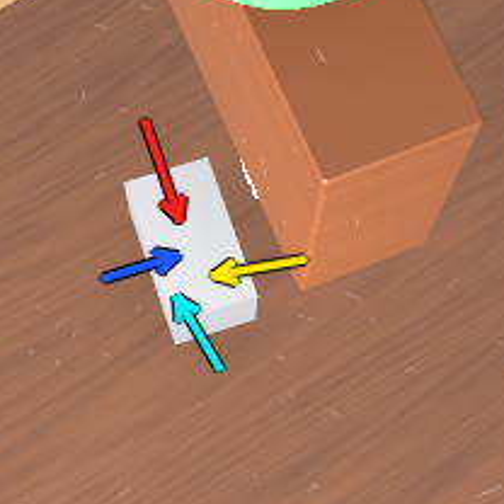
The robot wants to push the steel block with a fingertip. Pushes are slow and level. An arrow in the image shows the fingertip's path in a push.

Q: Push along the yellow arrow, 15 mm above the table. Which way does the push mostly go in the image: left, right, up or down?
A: left

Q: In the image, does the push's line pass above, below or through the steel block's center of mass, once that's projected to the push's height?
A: Below it

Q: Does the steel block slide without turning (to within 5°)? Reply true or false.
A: false
